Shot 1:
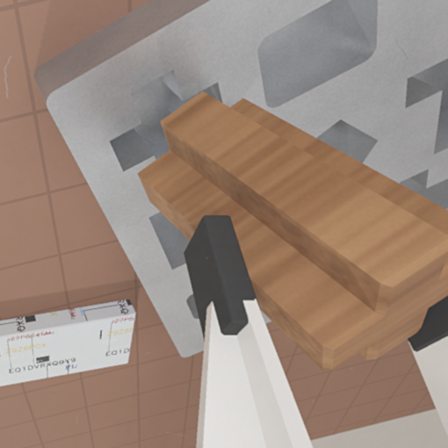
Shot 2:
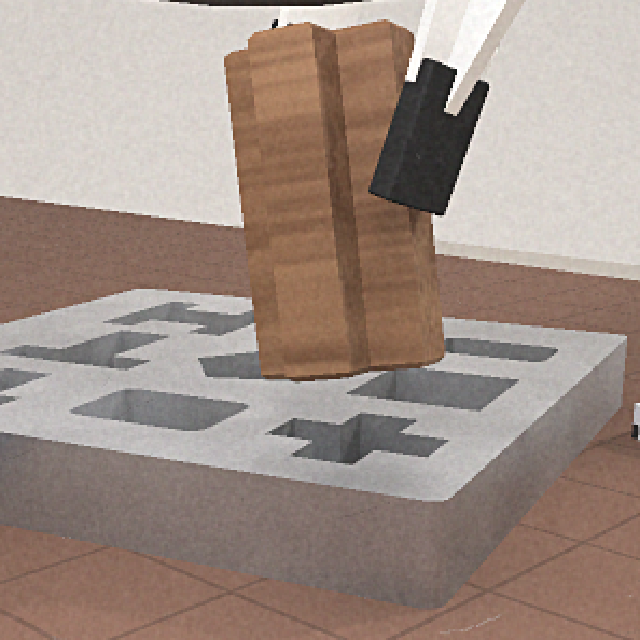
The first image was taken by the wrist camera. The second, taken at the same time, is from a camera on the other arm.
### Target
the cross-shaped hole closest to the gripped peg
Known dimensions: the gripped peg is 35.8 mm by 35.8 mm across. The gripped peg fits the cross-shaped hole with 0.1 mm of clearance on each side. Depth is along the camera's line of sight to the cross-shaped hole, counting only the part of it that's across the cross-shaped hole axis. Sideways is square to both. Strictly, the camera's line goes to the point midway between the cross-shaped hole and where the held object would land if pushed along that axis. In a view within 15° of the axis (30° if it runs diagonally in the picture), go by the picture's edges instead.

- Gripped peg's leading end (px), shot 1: (191, 150)
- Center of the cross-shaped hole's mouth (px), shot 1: (168, 129)
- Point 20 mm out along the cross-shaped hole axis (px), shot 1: (196, 161)
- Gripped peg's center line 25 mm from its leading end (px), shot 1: (252, 195)
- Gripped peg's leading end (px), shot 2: (353, 371)
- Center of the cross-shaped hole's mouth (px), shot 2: (356, 436)
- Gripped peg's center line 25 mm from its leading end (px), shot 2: (340, 249)
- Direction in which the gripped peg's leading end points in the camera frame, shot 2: [0.11, 0.99, 0.12]
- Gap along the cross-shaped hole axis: 14 mm
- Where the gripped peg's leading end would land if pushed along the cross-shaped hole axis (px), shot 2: (352, 434)
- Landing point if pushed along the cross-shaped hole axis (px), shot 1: (172, 129)
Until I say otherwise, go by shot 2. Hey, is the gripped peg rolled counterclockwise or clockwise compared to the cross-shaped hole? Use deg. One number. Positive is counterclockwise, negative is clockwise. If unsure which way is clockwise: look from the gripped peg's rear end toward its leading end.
1
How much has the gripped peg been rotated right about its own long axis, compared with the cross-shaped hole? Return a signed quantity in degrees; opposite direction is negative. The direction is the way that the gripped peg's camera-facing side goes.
1
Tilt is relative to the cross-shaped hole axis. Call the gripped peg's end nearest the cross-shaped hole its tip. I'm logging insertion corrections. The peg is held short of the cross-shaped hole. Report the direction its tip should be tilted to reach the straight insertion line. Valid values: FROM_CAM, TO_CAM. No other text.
FROM_CAM
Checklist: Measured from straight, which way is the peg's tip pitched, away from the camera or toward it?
The tip is pitched 10° toward the camera.
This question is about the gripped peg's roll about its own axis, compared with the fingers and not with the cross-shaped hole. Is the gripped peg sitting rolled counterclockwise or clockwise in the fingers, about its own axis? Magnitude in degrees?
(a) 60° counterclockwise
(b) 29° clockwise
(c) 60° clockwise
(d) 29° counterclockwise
d
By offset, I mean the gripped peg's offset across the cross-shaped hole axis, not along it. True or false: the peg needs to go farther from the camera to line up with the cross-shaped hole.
False
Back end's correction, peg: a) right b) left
a
